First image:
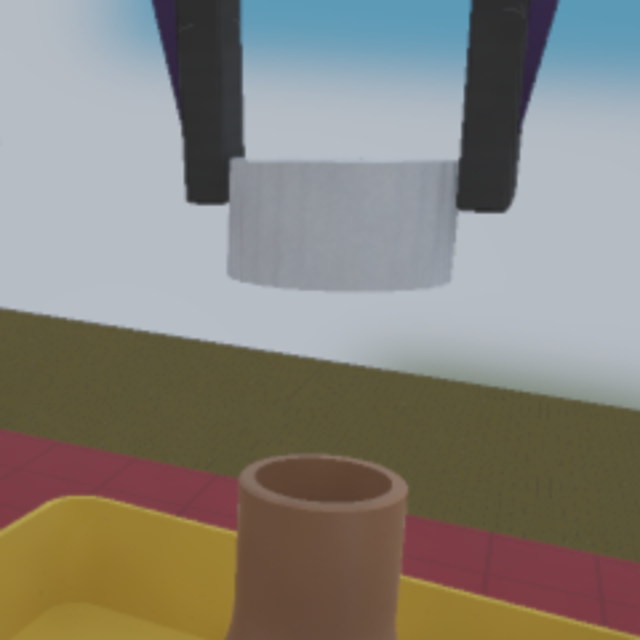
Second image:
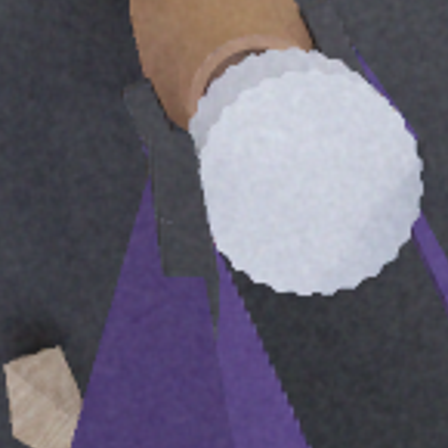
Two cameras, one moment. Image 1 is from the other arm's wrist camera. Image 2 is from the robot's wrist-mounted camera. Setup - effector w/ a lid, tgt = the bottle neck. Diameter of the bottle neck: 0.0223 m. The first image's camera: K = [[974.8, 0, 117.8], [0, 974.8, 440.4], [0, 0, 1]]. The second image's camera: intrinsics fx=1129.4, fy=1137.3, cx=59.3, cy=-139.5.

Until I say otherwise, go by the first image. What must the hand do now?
It's lined up and straight, so slide it straight on.
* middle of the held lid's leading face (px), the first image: [336, 276]
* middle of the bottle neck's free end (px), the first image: [322, 478]
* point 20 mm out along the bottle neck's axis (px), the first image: [332, 331]
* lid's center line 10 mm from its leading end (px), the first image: [341, 195]
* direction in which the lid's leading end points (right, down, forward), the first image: [0.00, 0.96, 0.29]
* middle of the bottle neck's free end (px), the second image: [258, 105]
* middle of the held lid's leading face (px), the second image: [289, 150]
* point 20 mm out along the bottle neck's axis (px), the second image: [280, 139]
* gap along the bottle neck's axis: 27 mm
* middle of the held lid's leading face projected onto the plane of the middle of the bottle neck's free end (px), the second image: [258, 102]
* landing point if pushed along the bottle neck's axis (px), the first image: [323, 477]
